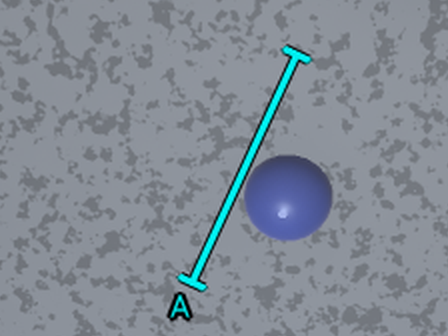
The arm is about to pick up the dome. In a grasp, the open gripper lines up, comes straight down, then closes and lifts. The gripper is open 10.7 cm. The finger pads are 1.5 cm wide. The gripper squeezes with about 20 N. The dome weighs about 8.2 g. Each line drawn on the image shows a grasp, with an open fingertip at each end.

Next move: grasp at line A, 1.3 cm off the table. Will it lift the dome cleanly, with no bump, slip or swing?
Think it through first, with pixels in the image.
Open fingertips: (192, 282) and (296, 54)
Way in: clear.
Between the pads: nothing. They close 0.1 cm short of it.
Answer: No
